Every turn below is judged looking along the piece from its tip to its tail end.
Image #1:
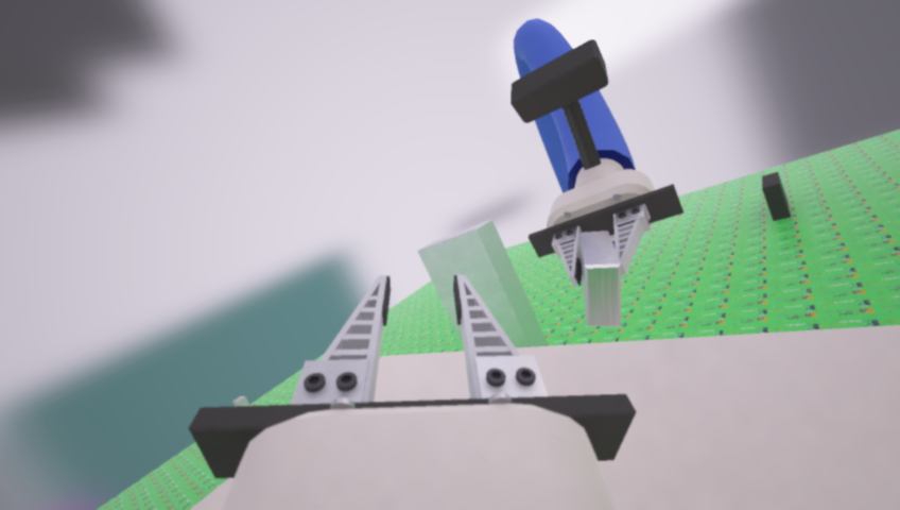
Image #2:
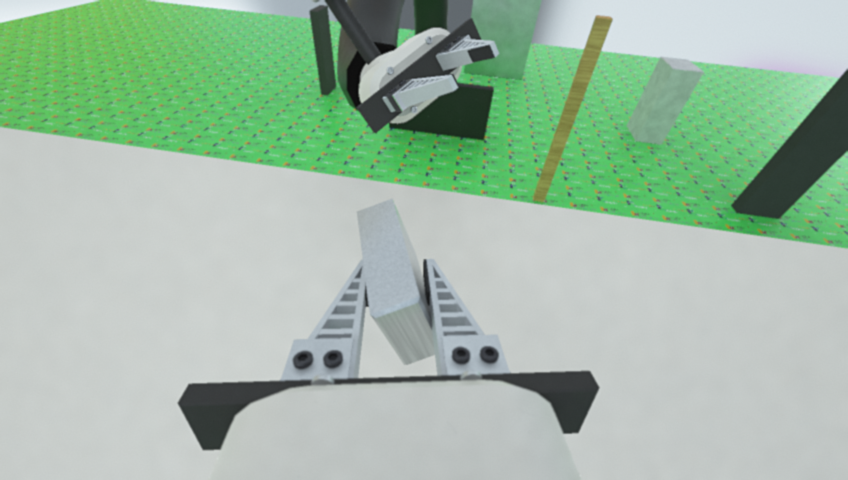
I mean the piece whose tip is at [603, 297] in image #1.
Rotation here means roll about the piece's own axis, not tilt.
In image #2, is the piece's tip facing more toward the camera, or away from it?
away
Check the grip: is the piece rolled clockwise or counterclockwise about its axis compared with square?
clockwise
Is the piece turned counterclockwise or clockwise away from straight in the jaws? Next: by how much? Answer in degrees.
clockwise, 19°
